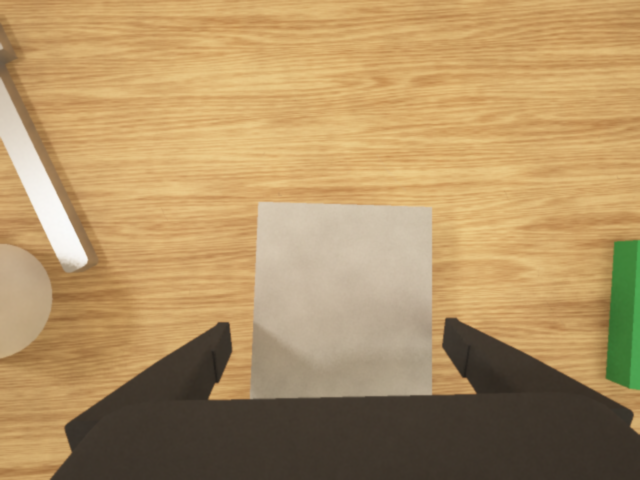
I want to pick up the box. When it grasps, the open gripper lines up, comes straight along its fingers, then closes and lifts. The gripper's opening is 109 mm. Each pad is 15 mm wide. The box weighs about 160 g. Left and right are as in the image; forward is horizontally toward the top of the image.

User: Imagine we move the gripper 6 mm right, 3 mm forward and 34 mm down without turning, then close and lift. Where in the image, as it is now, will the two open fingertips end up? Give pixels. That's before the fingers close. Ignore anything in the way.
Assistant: [256, 318] and [428, 314]

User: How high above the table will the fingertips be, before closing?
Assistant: 23 mm

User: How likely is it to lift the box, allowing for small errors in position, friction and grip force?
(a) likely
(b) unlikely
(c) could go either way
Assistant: a

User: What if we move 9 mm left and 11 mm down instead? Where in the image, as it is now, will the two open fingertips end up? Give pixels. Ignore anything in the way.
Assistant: [220, 331] and [417, 327]

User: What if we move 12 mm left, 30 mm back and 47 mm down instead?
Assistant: [232, 364] and [395, 360]

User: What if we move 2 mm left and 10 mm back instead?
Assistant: [227, 356] and [440, 352]

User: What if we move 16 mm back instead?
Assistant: [230, 368] and [443, 364]

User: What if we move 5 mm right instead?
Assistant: [242, 336] and [453, 332]

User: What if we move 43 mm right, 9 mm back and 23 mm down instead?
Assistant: [316, 341] and [499, 337]

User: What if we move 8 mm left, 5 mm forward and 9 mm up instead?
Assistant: [209, 331] and [433, 326]
